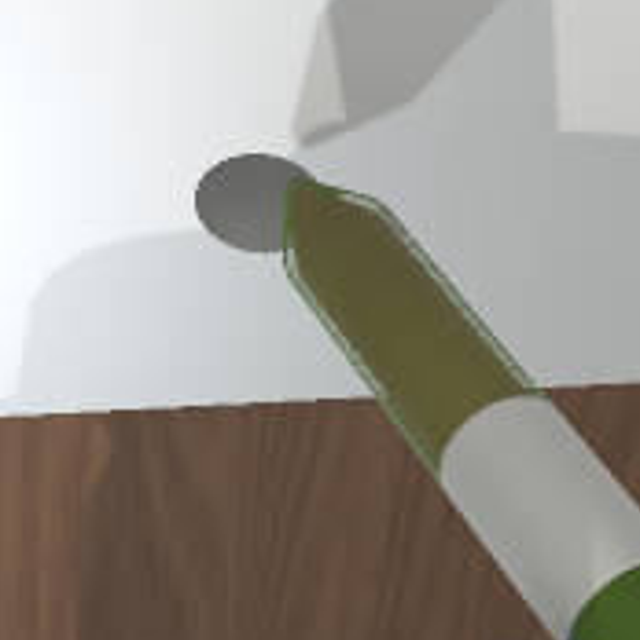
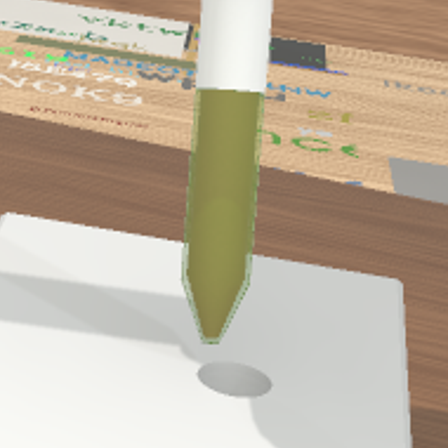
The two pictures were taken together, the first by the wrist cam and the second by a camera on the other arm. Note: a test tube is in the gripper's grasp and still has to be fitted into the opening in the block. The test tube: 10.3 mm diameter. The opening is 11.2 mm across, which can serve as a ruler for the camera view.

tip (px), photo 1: (296, 190)
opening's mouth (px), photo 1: (260, 204)
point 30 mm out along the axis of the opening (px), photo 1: (279, 453)
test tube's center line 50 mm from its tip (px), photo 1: (586, 559)
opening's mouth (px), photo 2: (234, 379)
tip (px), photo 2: (210, 343)
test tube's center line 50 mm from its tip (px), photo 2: (236, 7)
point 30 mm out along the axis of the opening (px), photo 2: (268, 193)
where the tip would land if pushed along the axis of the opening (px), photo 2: (206, 364)
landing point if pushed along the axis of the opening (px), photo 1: (294, 163)
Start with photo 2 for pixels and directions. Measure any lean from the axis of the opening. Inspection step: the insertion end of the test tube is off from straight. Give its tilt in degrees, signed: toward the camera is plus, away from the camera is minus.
21°
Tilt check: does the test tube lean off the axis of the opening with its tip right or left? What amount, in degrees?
right, 6 degrees
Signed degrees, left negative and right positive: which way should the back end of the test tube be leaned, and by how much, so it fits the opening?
+6°
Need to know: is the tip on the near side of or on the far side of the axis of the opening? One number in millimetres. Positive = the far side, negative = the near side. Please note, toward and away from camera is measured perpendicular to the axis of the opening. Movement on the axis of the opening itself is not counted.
3
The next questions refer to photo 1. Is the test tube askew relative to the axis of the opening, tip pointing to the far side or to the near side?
far side
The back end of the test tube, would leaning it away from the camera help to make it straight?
Yes
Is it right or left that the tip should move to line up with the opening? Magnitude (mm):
left, 3 mm
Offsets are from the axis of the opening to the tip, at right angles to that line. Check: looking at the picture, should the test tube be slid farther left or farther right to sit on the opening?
Farther left
